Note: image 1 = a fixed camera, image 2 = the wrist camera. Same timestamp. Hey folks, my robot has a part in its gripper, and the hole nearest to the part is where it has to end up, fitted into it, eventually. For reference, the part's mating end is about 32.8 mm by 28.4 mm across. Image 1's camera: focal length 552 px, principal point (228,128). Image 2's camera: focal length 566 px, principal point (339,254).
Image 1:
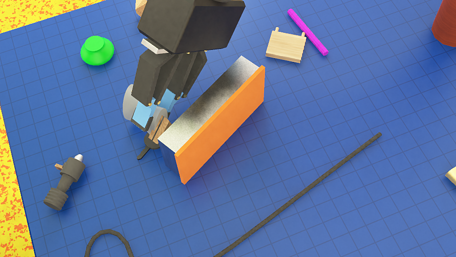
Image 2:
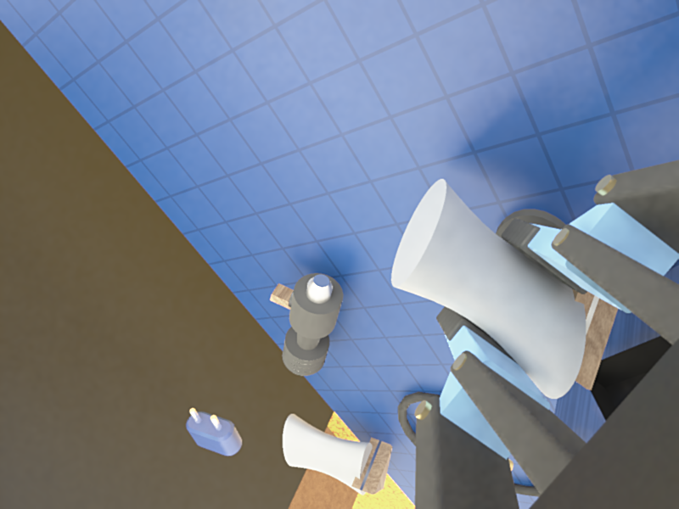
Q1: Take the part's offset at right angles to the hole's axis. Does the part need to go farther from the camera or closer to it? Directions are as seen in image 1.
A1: Closer to the camera, by 3 mm.
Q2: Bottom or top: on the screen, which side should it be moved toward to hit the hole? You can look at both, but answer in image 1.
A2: top
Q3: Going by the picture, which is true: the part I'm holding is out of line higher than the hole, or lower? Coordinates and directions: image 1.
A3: lower
